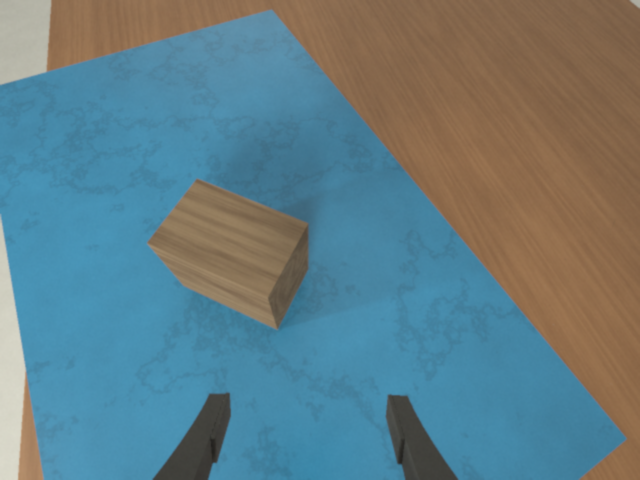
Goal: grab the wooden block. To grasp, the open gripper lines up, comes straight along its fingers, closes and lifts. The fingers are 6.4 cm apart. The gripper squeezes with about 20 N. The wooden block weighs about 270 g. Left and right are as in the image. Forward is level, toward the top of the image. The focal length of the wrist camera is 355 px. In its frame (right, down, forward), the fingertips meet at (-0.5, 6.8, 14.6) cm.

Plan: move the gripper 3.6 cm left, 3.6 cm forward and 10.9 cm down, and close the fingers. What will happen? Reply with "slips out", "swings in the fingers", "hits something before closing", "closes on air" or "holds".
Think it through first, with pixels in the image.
Open fingertips: (216, 359) and (304, 360)
Their height above the table: 2.6 cm
Way in: clear.
Between the pads: nothing. They close 3.6 cm short of it.
Answer: closes on air

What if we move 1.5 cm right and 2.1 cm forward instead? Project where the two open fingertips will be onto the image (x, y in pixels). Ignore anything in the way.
(271, 351) and (417, 353)

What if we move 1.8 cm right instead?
(275, 403) and (430, 405)

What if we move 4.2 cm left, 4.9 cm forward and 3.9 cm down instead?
(179, 312) and (292, 314)
